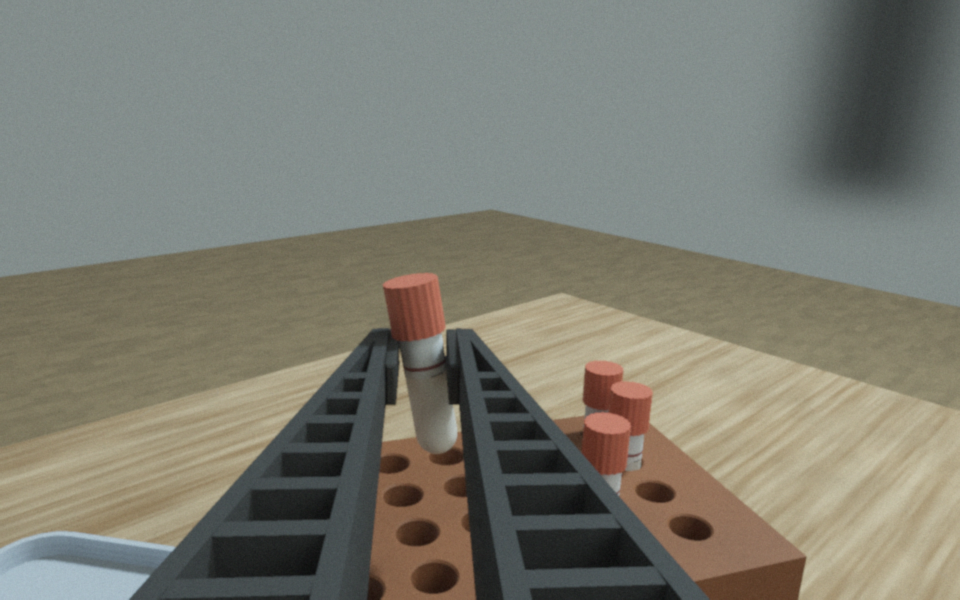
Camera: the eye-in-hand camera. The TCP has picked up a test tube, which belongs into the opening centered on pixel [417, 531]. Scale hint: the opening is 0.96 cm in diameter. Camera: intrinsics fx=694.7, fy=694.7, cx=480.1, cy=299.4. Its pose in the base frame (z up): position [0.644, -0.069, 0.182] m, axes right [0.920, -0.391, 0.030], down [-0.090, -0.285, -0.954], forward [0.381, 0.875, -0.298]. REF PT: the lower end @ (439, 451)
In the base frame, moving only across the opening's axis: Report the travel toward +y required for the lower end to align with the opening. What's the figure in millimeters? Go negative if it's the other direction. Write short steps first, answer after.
Move to the right ≈ -4.8 mm, along [0.94, -0.33, 0.00]
Move further from the camera ≈ 3.9 mm, along [0.33, 0.94, 0.00]
y: -4.8 × -0.33 + 3.9 × 0.94 = 5.2 mm
Final answer: 5.2
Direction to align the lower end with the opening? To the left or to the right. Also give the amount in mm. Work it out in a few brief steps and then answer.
Lower end at (439, 451), opening at (417, 531)
Gap along the axis ≈ 22.6 mm
Pushed straight in, it lands at (438, 542)
Its miss has a component of 21.6 px to the right
Scale that way ≈ 4.51 px/mm
Offset = 21.6 / 4.51 = 4.8 mm
Final answer: Left, 4.8 mm
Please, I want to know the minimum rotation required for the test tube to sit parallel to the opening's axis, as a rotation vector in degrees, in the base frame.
[6, 8, 0]
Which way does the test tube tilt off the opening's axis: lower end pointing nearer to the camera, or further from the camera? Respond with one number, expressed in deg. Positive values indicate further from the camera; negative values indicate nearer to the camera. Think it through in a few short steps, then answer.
If it were straight, the test tube would be seen about 60° from end-on
It's seen about 63° from end-on
Its tail end leans 63 - 60 = 3° further from the camera, so its lower end points nearer to the camera
Final answer: -3
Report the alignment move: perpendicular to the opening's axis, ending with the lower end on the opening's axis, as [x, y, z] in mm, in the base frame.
[-3.2, 5.3, 0.0]
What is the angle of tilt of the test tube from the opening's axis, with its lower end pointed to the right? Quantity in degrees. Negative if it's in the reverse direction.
10
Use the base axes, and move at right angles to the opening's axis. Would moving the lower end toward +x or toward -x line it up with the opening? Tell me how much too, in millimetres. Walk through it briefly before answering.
Move to the right ≈ -4.8 mm, along [0.94, -0.33, 0.00]
Move further from the camera ≈ 3.9 mm, along [0.33, 0.94, 0.00]
x: -4.8 × 0.94 + 3.9 × 0.33 = -3.2 mm
Final answer: -x, 3.2 mm
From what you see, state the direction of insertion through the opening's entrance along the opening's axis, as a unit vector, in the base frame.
[0.00, 0.00, -1.00]
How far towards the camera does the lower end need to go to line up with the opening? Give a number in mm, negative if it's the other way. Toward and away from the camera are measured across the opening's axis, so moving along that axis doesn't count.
-3.9
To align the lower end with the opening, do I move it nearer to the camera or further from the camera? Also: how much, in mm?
Further, 3.9 mm
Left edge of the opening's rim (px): (395, 532)
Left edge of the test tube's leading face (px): (430, 452)
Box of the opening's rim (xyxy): [395, 519, 438, 545]
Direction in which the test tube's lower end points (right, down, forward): [0.14, 0.95, 0.26]
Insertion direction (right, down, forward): [-0.03, 0.95, 0.30]
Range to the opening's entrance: 16.5 cm
